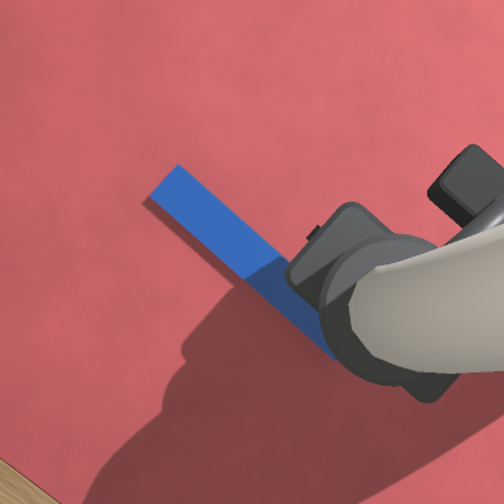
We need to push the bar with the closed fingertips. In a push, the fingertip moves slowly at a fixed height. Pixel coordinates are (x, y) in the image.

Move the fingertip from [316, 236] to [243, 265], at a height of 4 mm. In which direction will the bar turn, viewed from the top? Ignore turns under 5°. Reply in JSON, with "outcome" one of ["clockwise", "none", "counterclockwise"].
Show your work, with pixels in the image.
In the image, it goes mostly left.
The center of mass is at [257, 262].
The push's line passes through the center of mass.
Pushing left, through the center of mass, slides it with almost no turn.
Answer: {"outcome": "none"}
